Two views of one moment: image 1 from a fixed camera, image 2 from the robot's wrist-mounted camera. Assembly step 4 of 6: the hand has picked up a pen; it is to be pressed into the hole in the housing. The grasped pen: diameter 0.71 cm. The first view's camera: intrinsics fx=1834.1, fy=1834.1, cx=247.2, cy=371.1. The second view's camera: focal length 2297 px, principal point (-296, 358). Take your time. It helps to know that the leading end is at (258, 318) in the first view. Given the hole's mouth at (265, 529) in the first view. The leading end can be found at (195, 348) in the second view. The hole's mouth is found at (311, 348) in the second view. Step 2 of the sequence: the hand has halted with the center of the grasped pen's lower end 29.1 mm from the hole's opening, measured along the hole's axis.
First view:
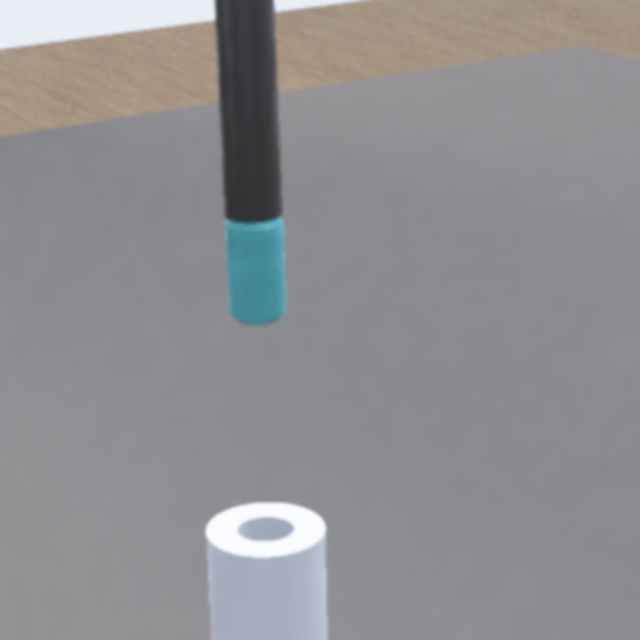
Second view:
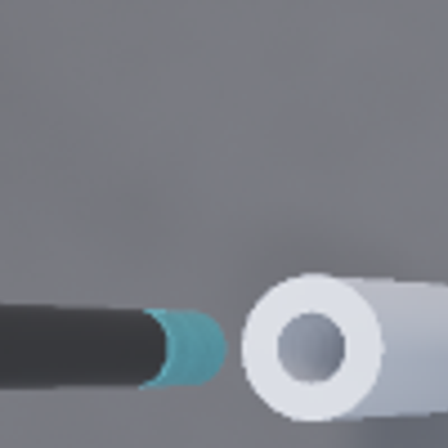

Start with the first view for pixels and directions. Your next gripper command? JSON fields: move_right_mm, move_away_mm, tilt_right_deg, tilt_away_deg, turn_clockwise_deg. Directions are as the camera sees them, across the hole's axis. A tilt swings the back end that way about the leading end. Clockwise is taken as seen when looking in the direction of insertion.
{"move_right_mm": 0.0, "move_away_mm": 0.0, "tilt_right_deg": 0, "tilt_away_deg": 0, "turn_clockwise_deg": 0}

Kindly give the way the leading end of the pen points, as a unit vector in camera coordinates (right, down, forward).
[0.04, 0.93, 0.37]

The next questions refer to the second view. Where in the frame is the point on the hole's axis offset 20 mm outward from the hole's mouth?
(234, 348)

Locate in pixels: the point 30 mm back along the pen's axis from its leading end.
(45, 347)

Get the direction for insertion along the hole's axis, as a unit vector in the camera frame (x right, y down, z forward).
[0.59, 0.00, 0.81]

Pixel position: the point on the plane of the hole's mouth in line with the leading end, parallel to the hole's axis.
(310, 348)

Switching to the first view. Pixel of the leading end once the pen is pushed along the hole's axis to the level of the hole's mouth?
(265, 529)
